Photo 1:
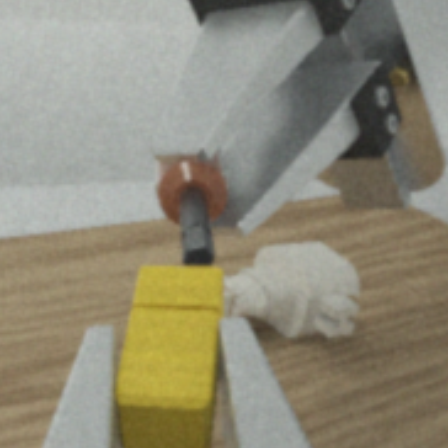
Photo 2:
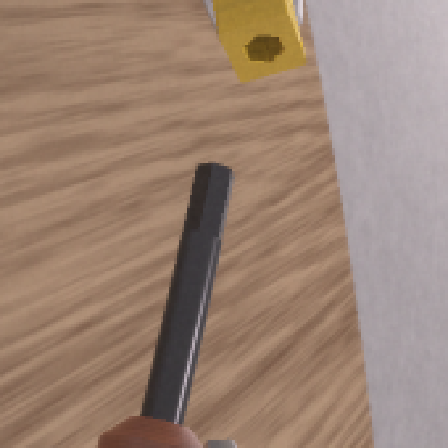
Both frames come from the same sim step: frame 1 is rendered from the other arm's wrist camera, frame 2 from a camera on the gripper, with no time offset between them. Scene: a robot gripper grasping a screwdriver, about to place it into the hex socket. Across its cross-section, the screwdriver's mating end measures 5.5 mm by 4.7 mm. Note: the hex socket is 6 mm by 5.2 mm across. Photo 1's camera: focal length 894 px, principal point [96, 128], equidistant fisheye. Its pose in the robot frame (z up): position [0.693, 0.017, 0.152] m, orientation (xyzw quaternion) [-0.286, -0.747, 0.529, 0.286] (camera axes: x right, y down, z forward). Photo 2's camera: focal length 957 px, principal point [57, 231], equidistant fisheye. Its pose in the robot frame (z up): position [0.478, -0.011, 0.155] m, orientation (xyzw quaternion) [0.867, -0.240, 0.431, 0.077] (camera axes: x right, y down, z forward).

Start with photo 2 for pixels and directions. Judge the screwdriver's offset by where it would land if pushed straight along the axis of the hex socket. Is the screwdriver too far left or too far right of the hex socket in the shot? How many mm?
Left, 9 mm

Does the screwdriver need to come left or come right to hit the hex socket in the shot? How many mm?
Right, 9 mm

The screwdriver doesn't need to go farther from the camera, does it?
No, it doesn't.

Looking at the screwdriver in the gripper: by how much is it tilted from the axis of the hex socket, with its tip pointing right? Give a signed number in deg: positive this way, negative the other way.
18

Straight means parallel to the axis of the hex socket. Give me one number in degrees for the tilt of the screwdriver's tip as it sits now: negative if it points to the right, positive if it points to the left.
-18°

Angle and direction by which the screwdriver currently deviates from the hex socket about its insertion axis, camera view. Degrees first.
11° clockwise

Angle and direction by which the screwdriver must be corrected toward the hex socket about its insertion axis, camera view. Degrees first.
11° counterclockwise

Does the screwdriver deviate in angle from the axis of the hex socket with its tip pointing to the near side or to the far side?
near side

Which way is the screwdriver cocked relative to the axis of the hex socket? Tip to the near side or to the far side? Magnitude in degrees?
near side, 11°
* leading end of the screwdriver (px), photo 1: [198, 260]
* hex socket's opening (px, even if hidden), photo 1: [182, 295]
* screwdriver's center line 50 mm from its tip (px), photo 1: [191, 178]
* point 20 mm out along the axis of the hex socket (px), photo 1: [194, 209]
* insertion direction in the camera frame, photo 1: [-0.17, 0.52, -0.84]
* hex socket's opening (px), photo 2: [263, 49]
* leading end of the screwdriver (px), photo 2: [216, 169]
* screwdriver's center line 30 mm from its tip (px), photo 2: [168, 389]
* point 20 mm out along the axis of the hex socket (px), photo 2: [285, 160]
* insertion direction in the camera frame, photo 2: [-0.01, -0.84, 0.55]
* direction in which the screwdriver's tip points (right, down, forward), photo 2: [0.24, -0.92, 0.31]
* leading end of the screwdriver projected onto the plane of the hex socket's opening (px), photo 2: [201, 65]
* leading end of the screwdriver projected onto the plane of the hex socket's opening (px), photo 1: [188, 343]
